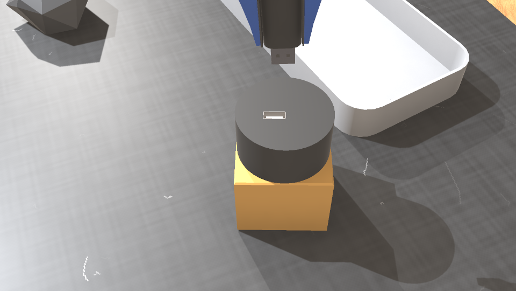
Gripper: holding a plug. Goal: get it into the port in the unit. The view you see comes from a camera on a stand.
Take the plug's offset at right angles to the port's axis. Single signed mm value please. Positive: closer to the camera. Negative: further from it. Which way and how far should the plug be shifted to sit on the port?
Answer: -4
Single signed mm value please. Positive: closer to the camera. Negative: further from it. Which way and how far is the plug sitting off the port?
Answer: 4
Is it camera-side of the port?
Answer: Yes.
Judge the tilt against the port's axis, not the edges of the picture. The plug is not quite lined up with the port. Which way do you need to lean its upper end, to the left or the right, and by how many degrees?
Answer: To the right, 3°
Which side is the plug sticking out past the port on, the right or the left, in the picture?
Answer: right
